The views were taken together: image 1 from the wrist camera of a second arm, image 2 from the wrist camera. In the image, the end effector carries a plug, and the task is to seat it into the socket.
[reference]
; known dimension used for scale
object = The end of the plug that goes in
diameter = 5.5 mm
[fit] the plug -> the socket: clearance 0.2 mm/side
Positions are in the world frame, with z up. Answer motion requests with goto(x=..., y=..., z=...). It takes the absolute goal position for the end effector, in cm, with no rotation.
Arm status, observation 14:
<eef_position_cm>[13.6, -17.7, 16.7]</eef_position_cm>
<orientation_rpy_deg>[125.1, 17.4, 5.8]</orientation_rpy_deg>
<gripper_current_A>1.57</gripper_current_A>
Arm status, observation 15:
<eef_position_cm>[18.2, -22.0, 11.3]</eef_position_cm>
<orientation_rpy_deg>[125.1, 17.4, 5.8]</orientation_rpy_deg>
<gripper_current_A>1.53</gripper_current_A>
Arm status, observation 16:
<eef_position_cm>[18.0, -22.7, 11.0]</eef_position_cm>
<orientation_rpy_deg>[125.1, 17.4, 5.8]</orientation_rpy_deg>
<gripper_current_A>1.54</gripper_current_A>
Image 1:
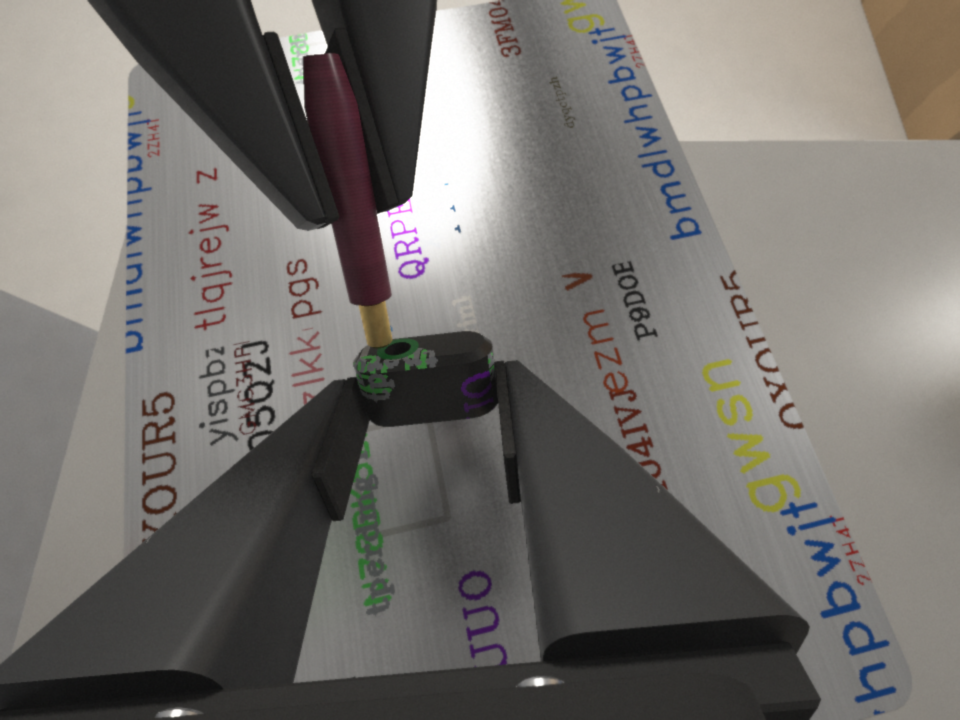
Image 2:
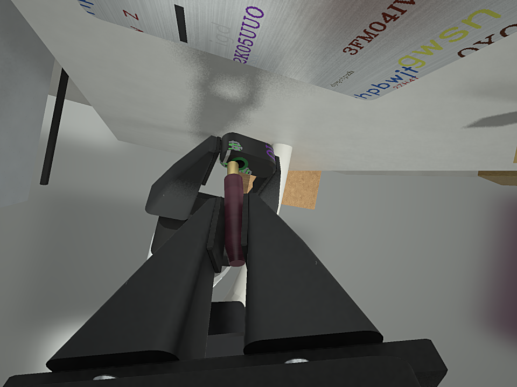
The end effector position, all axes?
[18.0, -22.7, 11.0]
